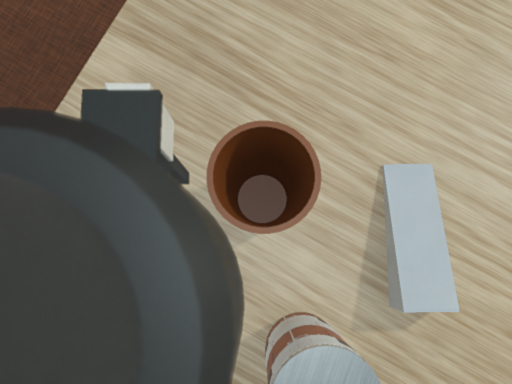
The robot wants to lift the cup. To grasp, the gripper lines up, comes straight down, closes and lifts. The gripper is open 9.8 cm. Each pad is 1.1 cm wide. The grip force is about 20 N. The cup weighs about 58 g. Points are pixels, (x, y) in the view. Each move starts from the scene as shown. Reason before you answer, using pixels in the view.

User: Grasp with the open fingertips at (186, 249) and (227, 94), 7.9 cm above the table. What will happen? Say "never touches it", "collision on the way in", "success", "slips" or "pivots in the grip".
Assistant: Way in: clear.
The fingers overlap it by 2.9 cm from their tips.
They meet a corner or a slope.
That's too steep for friction to hold.
Answer: slips

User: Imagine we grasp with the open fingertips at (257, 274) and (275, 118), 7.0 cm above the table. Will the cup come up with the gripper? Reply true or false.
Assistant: Way in: clear.
The fingers overlap it by 3.8 cm from their tips.
Width at the pads: 6.1 cm
Once gripped, the pads press on it head-on.
Weight: about 58 g
Center of mass: (262, 190), 0.3 cm horizontally from the middle of where it's gripped
The pads can hold that.
Answer: true

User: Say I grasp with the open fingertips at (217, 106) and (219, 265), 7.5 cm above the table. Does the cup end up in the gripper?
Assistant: Way in: clear.
The fingers overlap it by 3.3 cm from their tips.
They meet a corner or a slope.
That's too steep for friction to hold.
Answer: No.

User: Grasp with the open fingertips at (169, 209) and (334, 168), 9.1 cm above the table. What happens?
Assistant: Way in: clear.
The fingers overlap it by 1.7 cm from their tips.
Width at the pads: 6.1 cm
Once gripped, the pads press on it head-on.
Weight: about 58 g
Center of mass: (262, 190), 0.3 cm horizontally from the middle of where it's gripped
The pads can hold that.
Answer: It's held firmly, and lifts cleanly.

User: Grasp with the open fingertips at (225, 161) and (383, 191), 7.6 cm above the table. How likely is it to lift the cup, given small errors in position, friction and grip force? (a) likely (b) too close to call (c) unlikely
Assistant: Way in: a finger hits the cup at (221, 148).
Answer: c
